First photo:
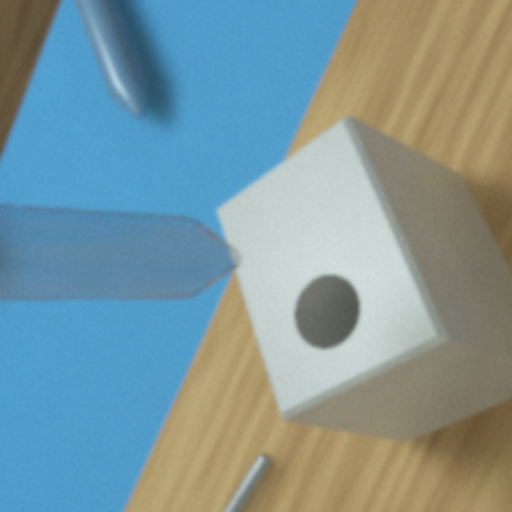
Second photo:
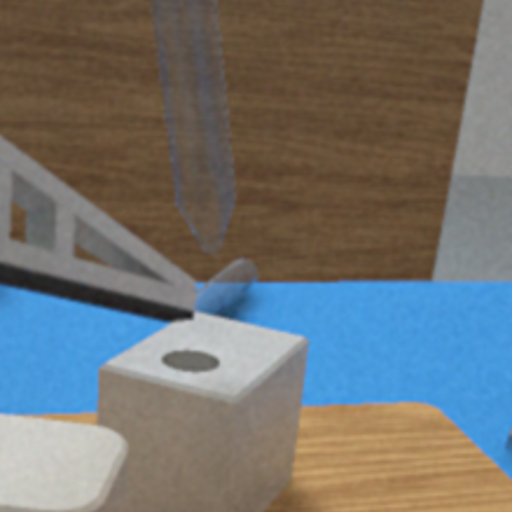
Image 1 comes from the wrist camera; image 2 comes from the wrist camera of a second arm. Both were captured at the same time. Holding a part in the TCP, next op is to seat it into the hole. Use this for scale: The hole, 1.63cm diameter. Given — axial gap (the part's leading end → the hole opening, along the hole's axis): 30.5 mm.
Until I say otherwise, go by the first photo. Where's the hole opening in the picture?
(326, 311)

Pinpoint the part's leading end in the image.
(234, 258)

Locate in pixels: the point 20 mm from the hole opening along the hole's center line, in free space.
(266, 292)

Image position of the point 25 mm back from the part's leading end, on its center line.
(136, 256)

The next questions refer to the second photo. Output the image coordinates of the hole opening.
(190, 360)

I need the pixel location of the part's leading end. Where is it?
(212, 250)

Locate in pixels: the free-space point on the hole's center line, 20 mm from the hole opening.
(195, 291)

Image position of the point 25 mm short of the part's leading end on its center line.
(201, 155)

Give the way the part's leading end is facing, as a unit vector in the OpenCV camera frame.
[0.07, 0.83, 0.56]

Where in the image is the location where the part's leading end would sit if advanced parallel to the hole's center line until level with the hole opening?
(204, 358)

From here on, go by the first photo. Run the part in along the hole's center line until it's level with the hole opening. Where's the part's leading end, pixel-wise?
(328, 289)

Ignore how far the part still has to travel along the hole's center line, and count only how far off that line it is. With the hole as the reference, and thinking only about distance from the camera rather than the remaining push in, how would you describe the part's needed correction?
Closer to the camera

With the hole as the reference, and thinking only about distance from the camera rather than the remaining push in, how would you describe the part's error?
Further from the camera than the target

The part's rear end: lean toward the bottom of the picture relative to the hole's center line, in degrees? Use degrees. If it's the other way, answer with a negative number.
12

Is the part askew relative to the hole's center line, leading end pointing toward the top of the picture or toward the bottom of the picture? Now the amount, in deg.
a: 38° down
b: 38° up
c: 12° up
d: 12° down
c

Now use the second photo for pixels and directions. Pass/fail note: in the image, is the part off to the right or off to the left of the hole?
Off to the right

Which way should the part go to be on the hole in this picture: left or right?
left
